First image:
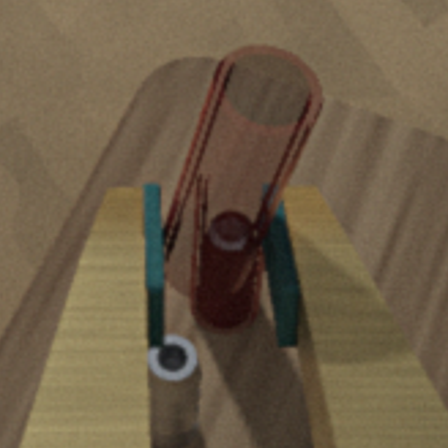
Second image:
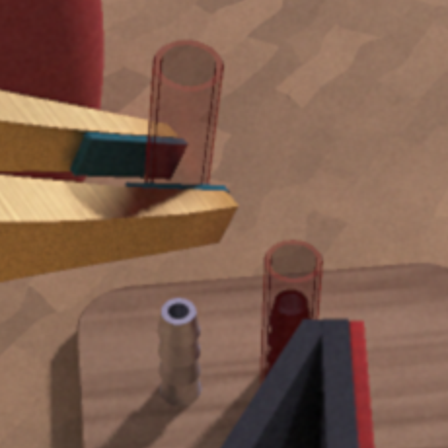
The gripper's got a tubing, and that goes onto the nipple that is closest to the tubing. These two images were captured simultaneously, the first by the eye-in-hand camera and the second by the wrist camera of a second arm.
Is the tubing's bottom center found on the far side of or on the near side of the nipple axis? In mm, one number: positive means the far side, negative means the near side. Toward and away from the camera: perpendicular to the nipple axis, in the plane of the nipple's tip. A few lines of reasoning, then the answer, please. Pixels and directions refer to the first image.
The first image: bottom at (202, 259), nipple at (172, 357)
The second image: bottom at (174, 205), nipple at (178, 311)
Let g be the gap along the axis, d the offset away from the first image's camera, and s the offset to the right in the first image
s ≈ 3.1 mm
In the first image it looks 11.7 mm out along the axis: 0.41 g + 0.91 d - 0.02 s = 11.7
In the second image it looks 18.8 mm out along the axis: 0.66 g + 0.3 d - 0.68 s = 18.8
Solving: g = 32.4 mm, d = -1.7 mm
Answer: -1.7
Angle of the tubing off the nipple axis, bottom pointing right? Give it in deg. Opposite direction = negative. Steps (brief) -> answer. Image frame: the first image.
Bottom at (202, 259)
30 mm back along its center line: (255, 123)
If it were straight, that would be at (212, 122)
The difference has a component of 43.2 px right
At about 9.66 px/mm, that's 43.2 / 9.66 = 4.5 mm
Its rear end leans asin(4.5 / 30) = 9° that way, so its bottom points left
Answer: -9
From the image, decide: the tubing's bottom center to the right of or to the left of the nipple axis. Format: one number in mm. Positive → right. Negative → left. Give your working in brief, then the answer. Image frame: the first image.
Bottom at (202, 259), nipple at (172, 357)
Gap along the axis ≈ 32.4 mm
Pushed straight on, it lands at (194, 370)
Its miss has a component of 22.4 px right
Scale that way ≈ 7.19 px/mm
Offset = 22.4 / 7.19 = 3.1 mm
Answer: 3.1
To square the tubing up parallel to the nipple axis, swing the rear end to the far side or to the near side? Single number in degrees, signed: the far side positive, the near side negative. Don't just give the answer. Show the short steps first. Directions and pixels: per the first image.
If it were straight, the tubing would be seen about 28° from end-on
It's seen about 30° from end-on
Its rear end leans 30 - 28 = 2° to the far side, so its bottom points to the near side
Answer: -2
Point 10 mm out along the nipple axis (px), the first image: (173, 326)
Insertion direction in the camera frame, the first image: [0.01, 0.62, 0.79]
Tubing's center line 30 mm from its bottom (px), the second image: (185, 91)
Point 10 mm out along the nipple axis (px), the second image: (177, 276)
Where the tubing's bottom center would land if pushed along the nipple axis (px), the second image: (177, 324)
